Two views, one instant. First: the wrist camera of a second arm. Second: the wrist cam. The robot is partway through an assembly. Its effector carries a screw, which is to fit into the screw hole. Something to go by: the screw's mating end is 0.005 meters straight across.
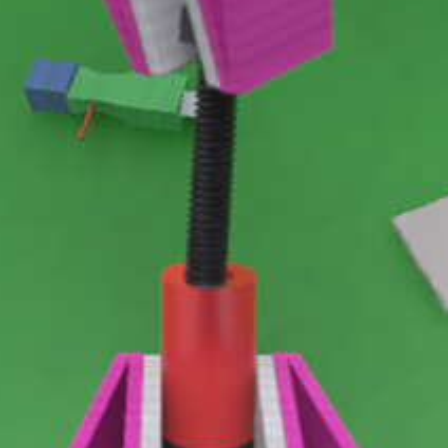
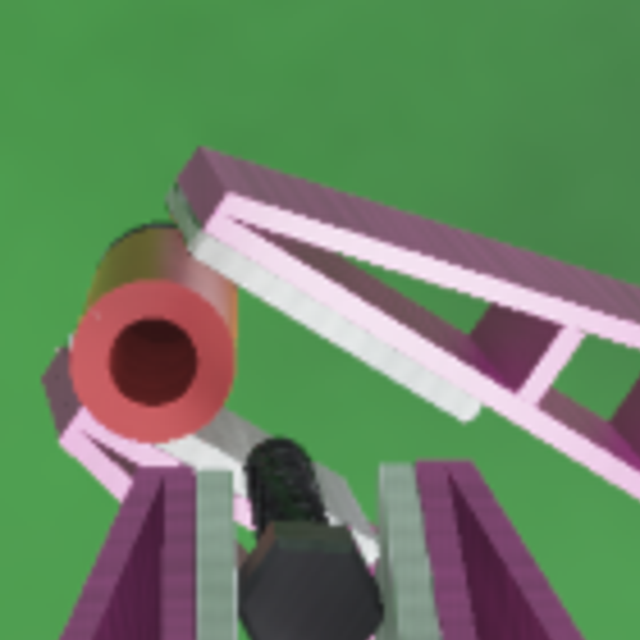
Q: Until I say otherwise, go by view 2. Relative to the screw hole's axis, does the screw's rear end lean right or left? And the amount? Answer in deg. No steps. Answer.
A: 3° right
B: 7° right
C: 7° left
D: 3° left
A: A

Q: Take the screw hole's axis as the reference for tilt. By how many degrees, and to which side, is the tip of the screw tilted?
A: 3° to the left

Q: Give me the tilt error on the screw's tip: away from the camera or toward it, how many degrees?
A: Away from the camera, 2°

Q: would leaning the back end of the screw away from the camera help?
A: yes

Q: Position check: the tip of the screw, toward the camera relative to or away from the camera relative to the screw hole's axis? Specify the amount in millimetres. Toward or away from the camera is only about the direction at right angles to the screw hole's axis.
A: Away, 6.5 mm

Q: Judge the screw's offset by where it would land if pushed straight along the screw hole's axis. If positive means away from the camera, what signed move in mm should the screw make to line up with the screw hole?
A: -6.5 mm
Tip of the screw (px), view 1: [205, 282]
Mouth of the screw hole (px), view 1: [208, 274]
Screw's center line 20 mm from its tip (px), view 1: [216, 107]
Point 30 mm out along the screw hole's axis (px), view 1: [209, 30]
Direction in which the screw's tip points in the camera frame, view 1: [-0.06, 0.99, 0.14]
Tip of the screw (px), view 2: [278, 470]
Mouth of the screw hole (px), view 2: [153, 362]
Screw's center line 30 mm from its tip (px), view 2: [309, 604]
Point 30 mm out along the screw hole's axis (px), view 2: [131, 488]
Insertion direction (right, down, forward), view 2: [0.00, -0.05, 1.00]
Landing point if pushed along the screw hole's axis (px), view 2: [277, 460]
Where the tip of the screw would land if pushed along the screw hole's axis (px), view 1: [204, 304]
